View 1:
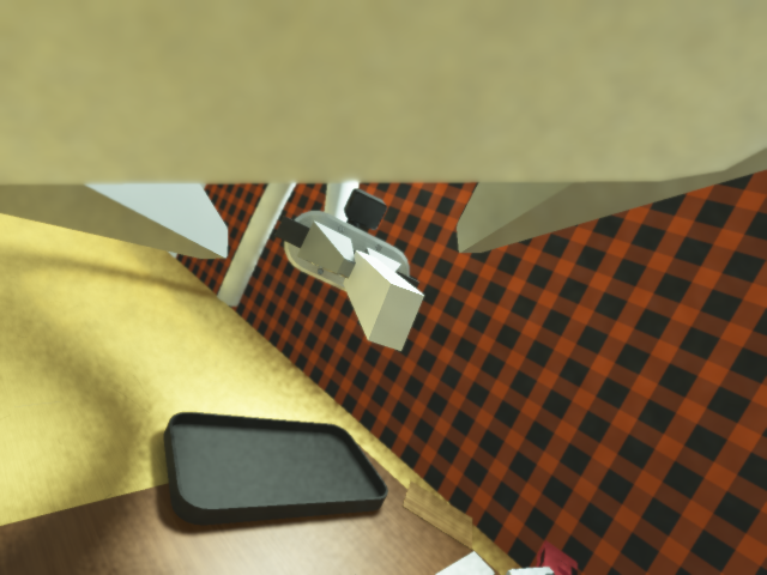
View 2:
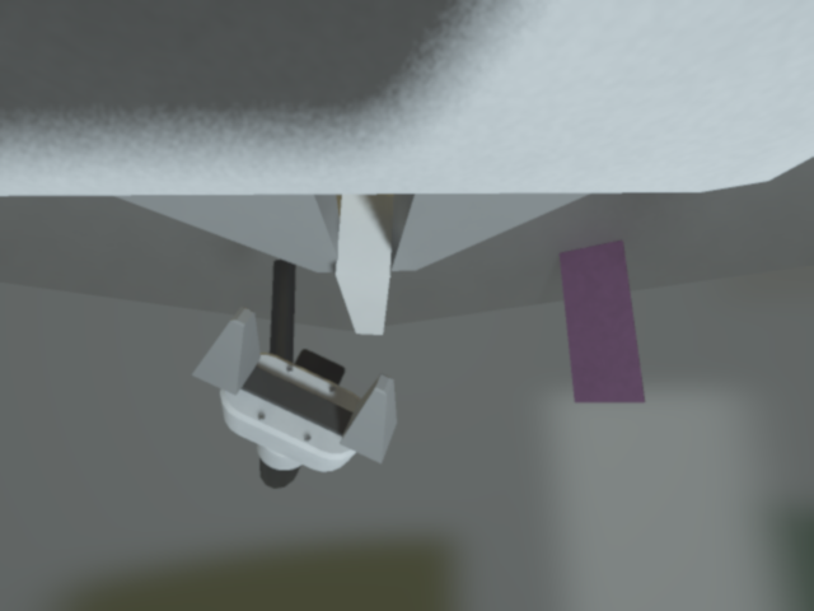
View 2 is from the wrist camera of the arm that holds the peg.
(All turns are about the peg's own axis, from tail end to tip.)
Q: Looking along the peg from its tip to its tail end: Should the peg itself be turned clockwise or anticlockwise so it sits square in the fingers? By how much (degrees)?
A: clockwise, 5°

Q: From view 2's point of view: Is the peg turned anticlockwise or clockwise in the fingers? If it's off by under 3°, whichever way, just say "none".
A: clockwise
